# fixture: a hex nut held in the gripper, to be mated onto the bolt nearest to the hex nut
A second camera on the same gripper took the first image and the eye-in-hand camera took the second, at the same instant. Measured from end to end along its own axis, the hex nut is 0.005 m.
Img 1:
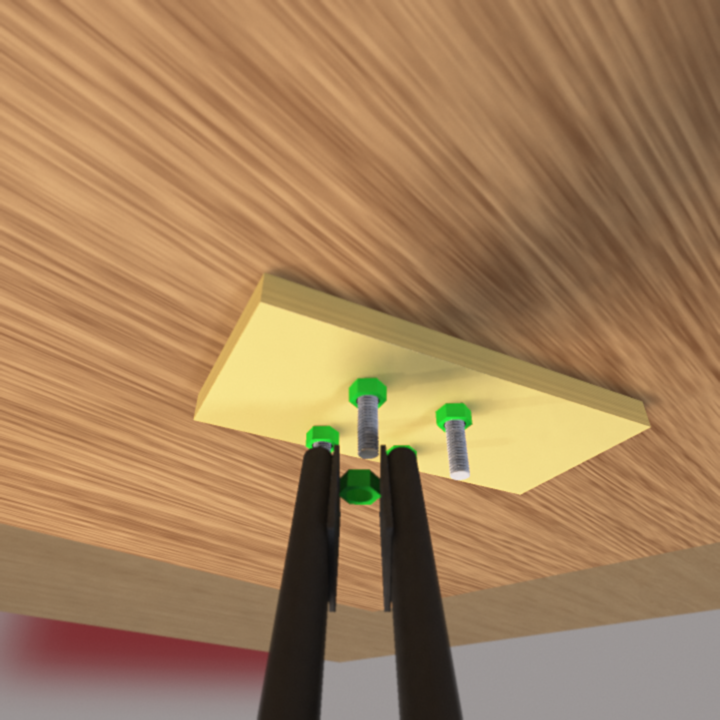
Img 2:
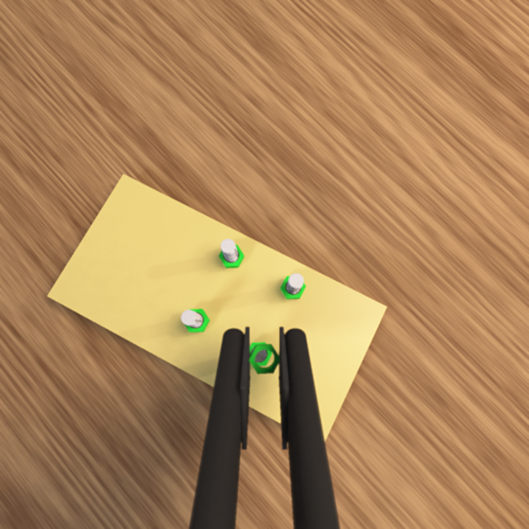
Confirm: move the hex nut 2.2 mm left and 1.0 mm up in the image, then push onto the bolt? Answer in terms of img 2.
No. Tilt the hex nut's back end 3 deg left and 7 deg up in the image, pivoting on its leading end. Then make that move, and slide it straight on.

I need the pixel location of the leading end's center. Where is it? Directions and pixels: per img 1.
x=360, y=478

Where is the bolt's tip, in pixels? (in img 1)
x=368, y=454

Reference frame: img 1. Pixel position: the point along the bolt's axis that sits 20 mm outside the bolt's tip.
x=368, y=528

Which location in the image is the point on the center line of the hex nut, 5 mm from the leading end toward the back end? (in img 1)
x=359, y=495

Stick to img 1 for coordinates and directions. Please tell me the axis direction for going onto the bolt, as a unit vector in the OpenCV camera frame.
[0.00, -0.81, 0.58]

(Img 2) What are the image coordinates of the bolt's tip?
x=258, y=354

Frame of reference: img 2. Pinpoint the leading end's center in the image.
x=264, y=357

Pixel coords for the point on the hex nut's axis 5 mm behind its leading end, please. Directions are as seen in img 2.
x=264, y=359

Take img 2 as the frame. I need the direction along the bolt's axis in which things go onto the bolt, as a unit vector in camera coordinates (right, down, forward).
[0.00, 0.20, 0.98]

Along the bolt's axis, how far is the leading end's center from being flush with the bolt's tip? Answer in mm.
7.1 mm

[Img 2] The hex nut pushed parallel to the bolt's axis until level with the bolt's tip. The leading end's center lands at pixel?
x=264, y=357

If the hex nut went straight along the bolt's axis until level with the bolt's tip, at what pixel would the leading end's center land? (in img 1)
x=360, y=453
